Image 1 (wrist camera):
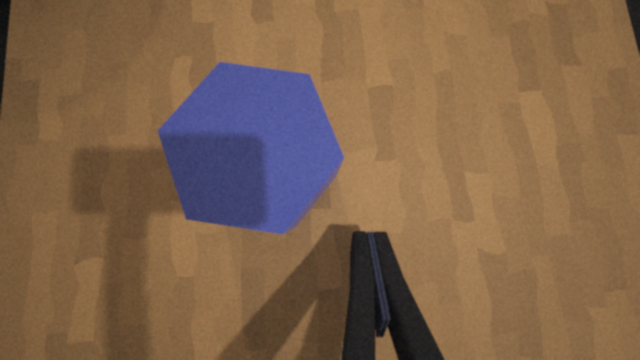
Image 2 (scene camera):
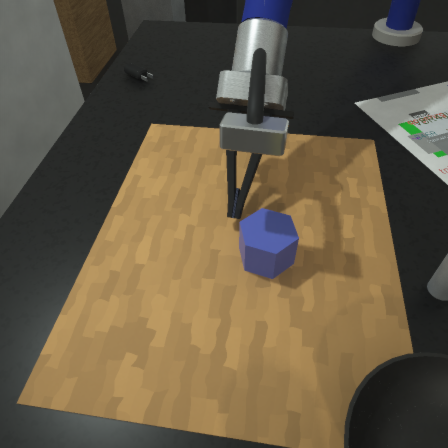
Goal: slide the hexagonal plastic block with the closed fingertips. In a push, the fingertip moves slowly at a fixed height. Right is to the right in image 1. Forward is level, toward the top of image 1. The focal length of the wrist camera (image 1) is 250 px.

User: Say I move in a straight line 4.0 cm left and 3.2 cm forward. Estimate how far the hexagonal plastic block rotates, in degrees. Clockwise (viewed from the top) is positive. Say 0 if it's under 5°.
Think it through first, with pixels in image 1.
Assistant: The push goes from [368, 242] to [272, 163].
In image 1, it goes mostly left.
The center of mass is at [264, 158]. Projected to the push's height, it's at [268, 161].
The push's line passes through the center of mass.
Pushing left, through the center of mass, slides it with almost no turn.
Answer: 0

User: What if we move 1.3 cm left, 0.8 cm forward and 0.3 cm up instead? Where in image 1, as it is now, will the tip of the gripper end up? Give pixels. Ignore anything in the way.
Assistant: [335, 221]

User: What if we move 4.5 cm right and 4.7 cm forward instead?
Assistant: [471, 128]

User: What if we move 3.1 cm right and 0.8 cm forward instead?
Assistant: [442, 221]

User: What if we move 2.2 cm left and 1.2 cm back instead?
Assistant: [314, 272]
